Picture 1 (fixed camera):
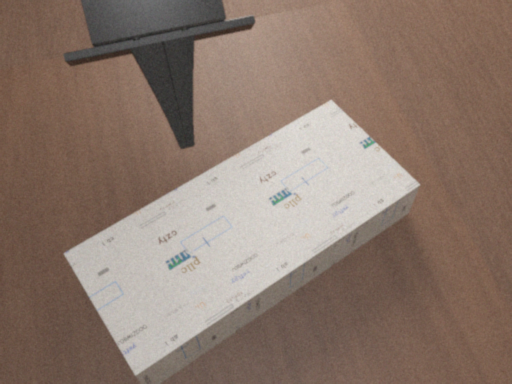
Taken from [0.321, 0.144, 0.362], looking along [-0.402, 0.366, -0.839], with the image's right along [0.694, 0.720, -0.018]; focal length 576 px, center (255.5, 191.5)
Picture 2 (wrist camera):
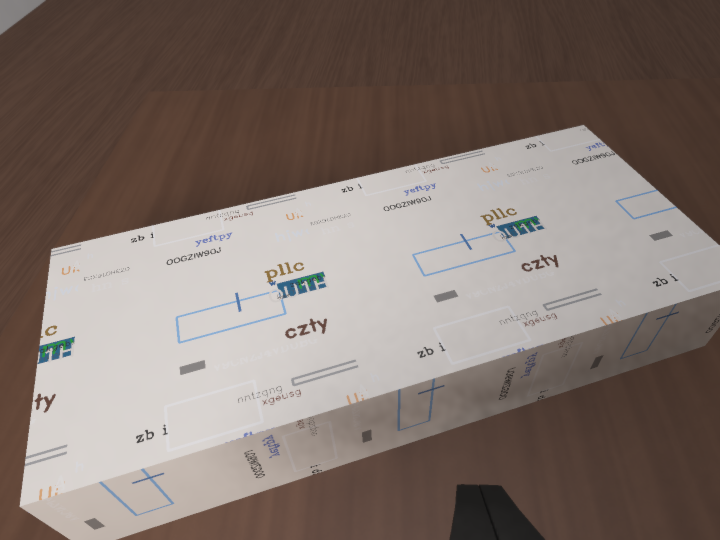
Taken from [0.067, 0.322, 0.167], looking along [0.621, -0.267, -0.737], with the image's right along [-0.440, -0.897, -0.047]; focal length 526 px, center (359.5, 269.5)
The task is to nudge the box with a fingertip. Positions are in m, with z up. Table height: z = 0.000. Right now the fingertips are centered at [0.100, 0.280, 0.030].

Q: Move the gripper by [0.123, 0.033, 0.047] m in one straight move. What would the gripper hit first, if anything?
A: Nothing
